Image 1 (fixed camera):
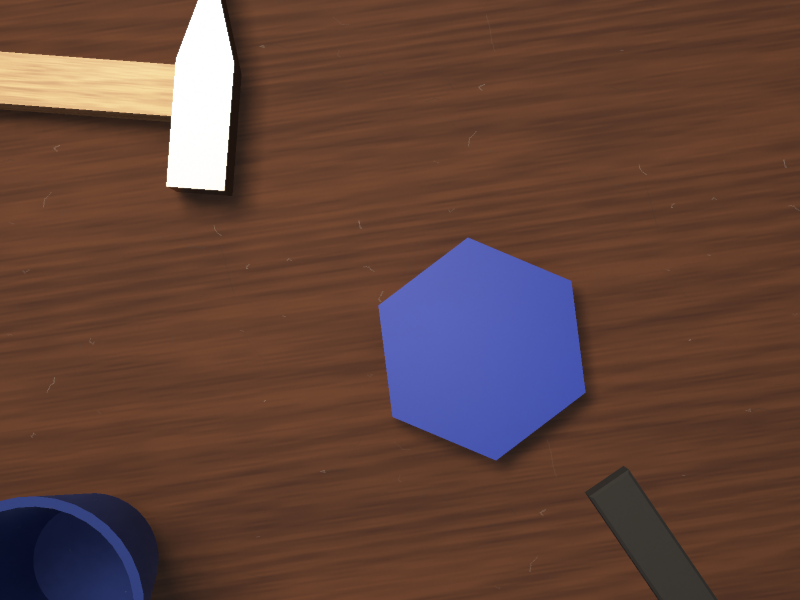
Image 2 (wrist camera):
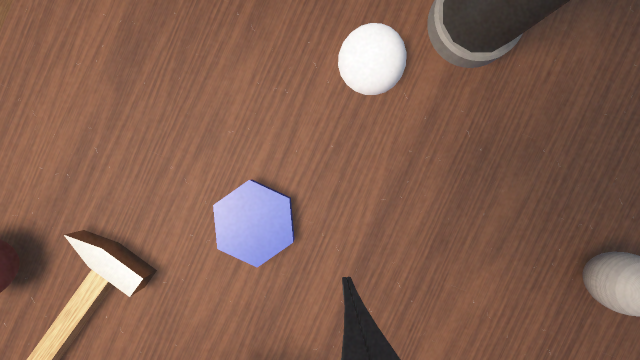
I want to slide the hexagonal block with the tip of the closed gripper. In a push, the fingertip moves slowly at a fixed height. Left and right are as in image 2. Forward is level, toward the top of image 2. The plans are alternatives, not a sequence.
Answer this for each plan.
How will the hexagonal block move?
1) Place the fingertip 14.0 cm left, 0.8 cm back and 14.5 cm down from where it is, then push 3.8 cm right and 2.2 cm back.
It slides, and turns counterclockwise by about 20° (seen from above).
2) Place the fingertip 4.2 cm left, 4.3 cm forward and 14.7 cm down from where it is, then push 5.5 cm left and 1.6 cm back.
It slides, and turns counterclockwise by about 30° (seen from above).
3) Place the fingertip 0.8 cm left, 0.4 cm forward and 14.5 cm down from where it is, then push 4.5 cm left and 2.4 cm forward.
It slides, and turns counterclockwise by about 10° (seen from above).
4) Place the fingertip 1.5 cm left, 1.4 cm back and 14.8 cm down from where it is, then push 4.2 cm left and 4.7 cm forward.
It slides, and turns counterclockwise by about 20° (seen from above).
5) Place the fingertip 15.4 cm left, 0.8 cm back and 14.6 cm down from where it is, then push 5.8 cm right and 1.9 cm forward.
It slides, and turns clockwise by about 15° (seen from above).
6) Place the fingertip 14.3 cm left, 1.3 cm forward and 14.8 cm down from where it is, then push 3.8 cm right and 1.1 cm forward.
It slides, and turns clockwise by about 15° (seen from above).
